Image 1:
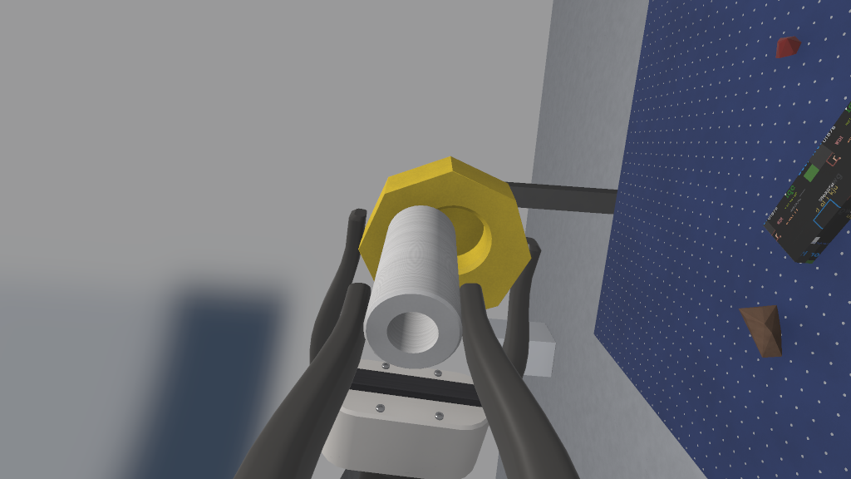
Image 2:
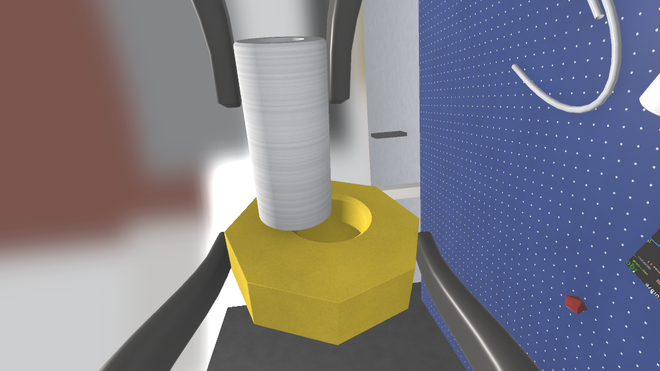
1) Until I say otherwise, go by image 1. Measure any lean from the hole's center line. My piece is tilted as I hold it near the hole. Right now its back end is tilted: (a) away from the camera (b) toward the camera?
b

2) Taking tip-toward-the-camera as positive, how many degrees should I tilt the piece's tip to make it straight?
2 degrees

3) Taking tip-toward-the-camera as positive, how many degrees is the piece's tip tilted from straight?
-2 degrees

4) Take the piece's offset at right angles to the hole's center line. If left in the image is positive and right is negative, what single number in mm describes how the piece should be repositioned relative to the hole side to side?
-14.0 mm

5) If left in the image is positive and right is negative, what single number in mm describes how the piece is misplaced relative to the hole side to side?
+14.0 mm

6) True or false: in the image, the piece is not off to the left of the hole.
False

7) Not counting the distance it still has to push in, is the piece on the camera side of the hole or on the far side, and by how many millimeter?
On the camera side, 4.3 mm.
